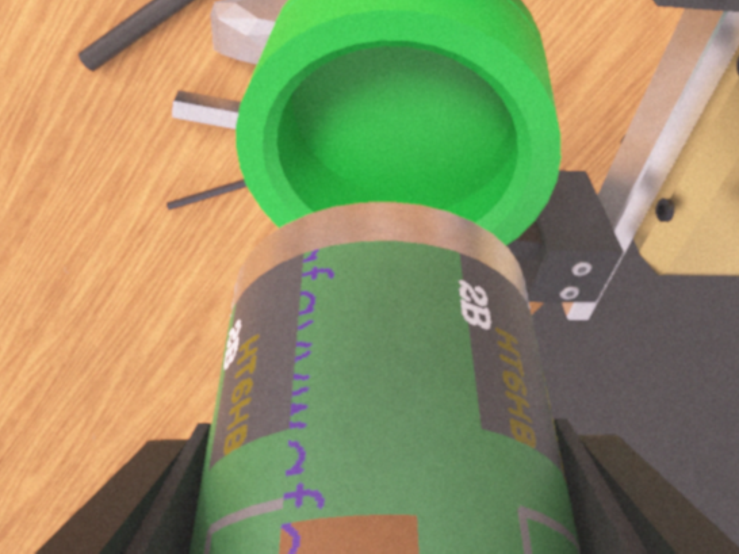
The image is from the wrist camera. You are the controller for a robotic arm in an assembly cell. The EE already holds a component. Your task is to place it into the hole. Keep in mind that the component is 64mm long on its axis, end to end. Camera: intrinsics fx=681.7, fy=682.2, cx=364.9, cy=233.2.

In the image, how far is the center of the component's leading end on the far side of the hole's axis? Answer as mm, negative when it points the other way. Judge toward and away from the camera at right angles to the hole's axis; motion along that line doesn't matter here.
-1
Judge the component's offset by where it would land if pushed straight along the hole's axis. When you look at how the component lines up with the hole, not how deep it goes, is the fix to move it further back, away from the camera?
Yes
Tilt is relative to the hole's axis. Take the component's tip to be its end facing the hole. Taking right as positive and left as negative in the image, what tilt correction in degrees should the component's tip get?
6°
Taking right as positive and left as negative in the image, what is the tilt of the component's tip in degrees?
-6°
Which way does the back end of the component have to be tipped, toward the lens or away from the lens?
Toward the lens
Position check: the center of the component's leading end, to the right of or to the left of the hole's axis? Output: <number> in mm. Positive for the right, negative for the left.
0
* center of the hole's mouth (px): (394, 163)
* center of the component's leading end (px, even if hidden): (379, 293)
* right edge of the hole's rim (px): (516, 177)
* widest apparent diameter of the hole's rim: 244 px
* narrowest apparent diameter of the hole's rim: 196 px
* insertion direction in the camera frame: [0.10, -0.68, 0.72]
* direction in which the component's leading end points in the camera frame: [0.00, -0.73, 0.68]
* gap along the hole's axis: 29 mm
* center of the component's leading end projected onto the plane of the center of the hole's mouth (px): (394, 159)
